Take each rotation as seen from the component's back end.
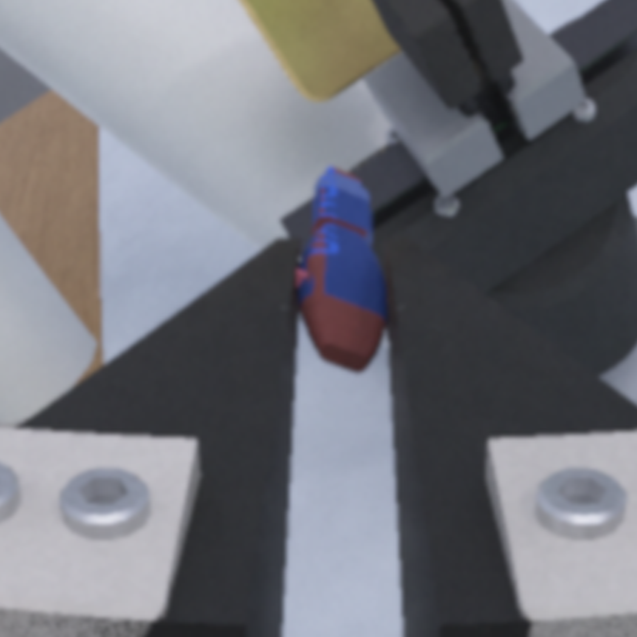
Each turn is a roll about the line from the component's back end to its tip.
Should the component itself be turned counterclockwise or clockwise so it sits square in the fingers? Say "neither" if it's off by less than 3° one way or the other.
counterclockwise
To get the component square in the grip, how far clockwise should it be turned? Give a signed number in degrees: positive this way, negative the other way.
-24
